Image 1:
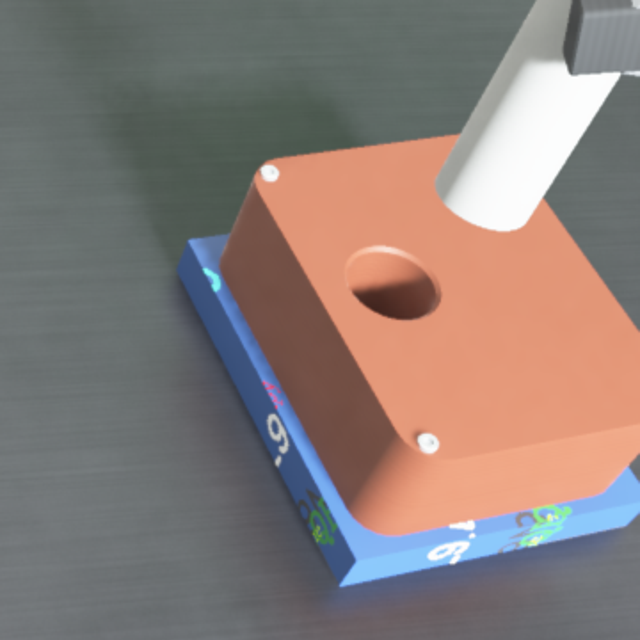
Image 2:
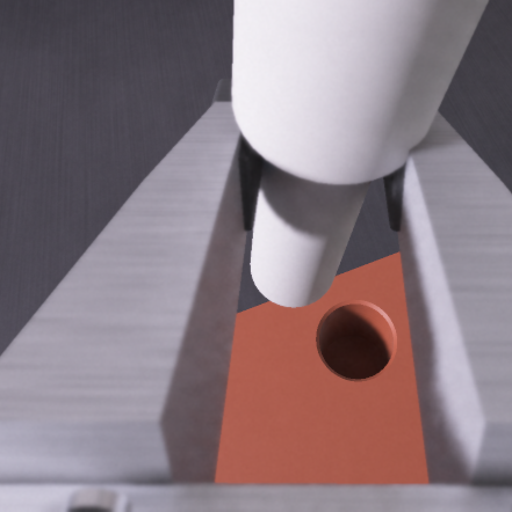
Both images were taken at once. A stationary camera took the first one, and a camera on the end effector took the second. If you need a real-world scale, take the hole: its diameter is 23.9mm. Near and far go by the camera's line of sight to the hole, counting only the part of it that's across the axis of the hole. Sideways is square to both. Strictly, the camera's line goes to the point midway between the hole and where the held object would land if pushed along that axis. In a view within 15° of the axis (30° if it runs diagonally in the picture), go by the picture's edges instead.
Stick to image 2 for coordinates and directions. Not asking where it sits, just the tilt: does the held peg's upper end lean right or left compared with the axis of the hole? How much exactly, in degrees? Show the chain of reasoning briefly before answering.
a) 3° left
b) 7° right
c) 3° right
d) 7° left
Tip at [293, 264]
50 mm back along its center line: [317, 161]
If it were straight, that would be at [284, 145]
The difference has a component of 33.4 px right
At about 5.1 px/mm, that's 33.4 / 5.1 = 6.5 mm
Its upper end leans asin(6.5 / 50) = 7° that way, so its tip points left
So: b
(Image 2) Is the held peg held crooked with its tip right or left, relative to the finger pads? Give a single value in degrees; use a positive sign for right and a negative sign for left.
-7
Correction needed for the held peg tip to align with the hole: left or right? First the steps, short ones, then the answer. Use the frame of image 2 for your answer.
Tip at [293, 264], hole at [356, 338]
Gap along the axis ≈ 49.6 mm
Pushed straight in, it lands at [298, 337]
Its miss has a component of 57.9 px left
Scale that way ≈ 3.14 px/mm
Offset = 57.9 / 3.14 = 18.4 mm
So: Right
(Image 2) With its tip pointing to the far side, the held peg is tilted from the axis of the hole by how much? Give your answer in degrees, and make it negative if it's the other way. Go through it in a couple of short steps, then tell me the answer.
Tip at [293, 264]
50 mm back along its center line: [317, 161]
If it were straight, that would be at [284, 145]
The difference has a component of 13.3 px to the near side
At about 4.09 px/mm, that's 13.3 / 4.09 = 3.3 mm
Its upper end leans asin(3.3 / 50) = 4° that way, so its tip points to the far side
So: 4
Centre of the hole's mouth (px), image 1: [392, 282]
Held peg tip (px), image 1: [481, 198]
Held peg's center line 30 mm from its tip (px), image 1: [546, 89]
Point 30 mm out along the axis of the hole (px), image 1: [438, 202]
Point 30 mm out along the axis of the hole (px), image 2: [361, 298]
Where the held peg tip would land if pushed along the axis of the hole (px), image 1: [398, 336]
